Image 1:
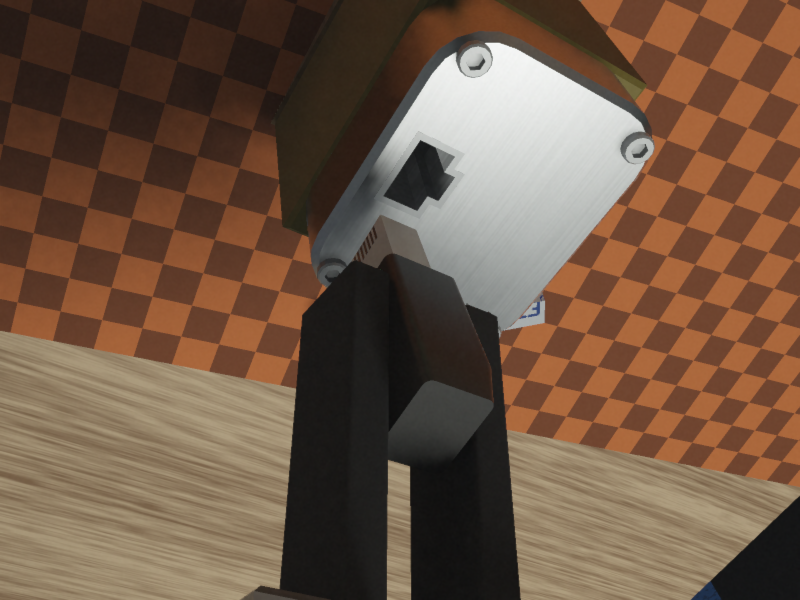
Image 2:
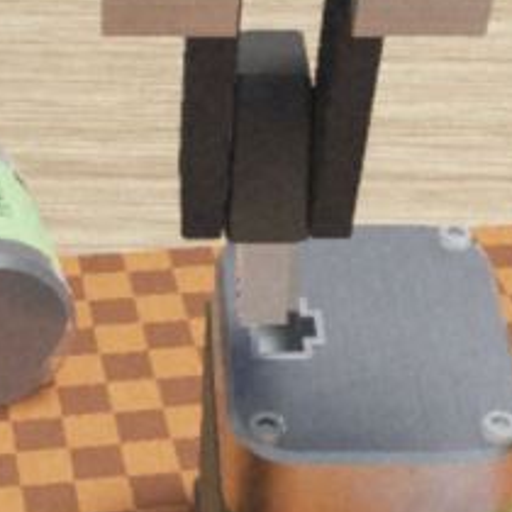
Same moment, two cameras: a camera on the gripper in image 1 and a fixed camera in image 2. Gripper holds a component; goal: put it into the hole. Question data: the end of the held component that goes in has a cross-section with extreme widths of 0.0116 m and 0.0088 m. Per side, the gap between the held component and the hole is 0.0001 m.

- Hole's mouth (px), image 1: [418, 176]
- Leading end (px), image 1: [379, 250]
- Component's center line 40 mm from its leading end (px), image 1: [432, 421]
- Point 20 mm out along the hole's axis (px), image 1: [440, 246]
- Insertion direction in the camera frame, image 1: [-0.14, -0.63, 0.76]
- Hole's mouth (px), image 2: [279, 327]
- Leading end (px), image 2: [260, 302]
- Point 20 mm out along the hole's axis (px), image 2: [286, 224]
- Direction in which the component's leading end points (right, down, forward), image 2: [-0.01, 0.85, 0.53]
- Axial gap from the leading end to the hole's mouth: 12.3 mm
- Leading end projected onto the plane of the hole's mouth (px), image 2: [256, 365]
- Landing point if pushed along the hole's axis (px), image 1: [370, 207]
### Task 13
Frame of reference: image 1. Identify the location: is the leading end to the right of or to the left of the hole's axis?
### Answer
Left
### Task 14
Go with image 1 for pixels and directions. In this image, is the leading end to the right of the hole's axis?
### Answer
No
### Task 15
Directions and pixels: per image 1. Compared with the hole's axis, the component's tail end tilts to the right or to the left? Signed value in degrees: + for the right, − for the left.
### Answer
3
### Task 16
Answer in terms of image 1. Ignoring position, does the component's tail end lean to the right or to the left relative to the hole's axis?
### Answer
Right
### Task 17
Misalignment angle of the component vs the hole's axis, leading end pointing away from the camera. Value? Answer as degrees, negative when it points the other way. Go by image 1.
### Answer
4
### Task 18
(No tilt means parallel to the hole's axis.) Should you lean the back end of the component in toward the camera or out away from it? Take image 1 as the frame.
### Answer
away
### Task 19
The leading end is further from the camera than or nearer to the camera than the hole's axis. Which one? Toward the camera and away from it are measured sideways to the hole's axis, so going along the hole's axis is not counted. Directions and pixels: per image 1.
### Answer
Further
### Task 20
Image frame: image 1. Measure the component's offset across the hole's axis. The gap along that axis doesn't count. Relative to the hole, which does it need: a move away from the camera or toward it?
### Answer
toward
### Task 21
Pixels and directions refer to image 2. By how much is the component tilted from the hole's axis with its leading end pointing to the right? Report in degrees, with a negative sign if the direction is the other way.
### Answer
1
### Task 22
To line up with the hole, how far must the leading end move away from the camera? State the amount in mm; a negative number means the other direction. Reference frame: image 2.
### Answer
9.3
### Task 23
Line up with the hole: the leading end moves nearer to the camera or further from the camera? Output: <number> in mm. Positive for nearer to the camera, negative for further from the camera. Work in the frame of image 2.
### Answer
-9.3
